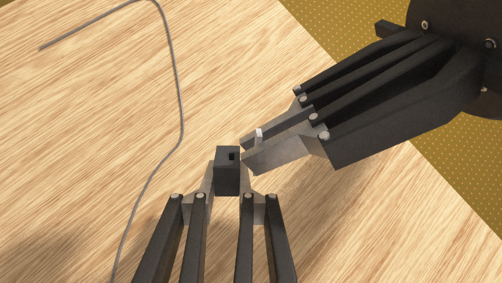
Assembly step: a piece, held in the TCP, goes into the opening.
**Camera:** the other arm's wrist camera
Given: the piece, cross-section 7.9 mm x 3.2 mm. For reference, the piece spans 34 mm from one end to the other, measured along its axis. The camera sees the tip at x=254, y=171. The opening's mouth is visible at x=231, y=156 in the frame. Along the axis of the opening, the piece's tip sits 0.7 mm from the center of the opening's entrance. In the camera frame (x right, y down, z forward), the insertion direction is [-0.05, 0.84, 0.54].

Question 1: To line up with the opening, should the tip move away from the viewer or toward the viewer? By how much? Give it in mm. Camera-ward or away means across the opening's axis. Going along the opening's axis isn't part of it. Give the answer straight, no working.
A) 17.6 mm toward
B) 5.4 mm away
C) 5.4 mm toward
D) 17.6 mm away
D
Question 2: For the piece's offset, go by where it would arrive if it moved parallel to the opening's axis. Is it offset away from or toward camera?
Toward
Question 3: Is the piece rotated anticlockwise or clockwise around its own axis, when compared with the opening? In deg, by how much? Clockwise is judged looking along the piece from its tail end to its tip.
Can't tell exactly from this view: somewhere between 20° clockwise and 17° anticlockwise. I'd look again from closer, or from another side.
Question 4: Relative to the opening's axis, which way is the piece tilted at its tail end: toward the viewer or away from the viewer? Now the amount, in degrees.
toward, 8°
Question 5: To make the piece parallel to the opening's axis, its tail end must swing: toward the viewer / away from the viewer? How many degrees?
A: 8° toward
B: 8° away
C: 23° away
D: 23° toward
B
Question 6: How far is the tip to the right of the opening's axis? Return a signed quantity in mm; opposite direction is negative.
17.1
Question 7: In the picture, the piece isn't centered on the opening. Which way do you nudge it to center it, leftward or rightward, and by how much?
Leftward, 17.1 mm
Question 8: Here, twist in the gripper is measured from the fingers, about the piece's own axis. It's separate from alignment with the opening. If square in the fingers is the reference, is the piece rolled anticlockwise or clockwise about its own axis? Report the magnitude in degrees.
Can't tell exactly from this view: probably between 10° clockwise and 27° anticlockwise. I'd look again from closer, or from another side.
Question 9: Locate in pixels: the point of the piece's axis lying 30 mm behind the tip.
x=258, y=138
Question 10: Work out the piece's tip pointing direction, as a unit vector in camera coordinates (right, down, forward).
[-0.06, 0.76, 0.65]
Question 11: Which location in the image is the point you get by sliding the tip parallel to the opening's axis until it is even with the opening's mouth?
x=254, y=172
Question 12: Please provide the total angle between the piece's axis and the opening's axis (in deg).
8°
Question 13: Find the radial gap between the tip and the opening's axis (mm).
24.6 mm
